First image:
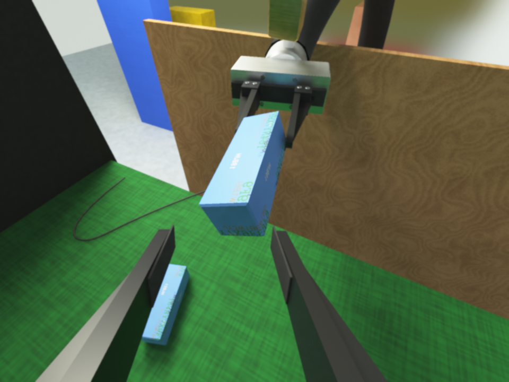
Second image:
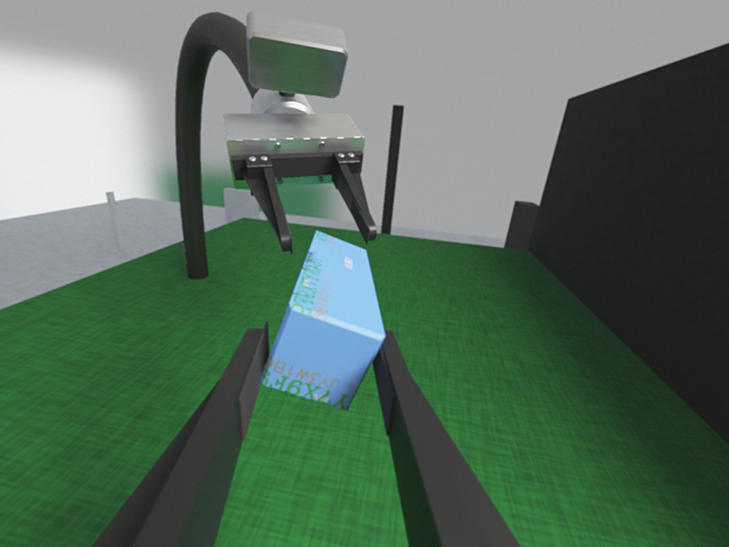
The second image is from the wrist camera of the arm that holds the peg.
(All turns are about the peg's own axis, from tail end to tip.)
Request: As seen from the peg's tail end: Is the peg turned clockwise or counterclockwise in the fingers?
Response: Clockwise
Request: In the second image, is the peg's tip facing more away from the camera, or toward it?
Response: Away
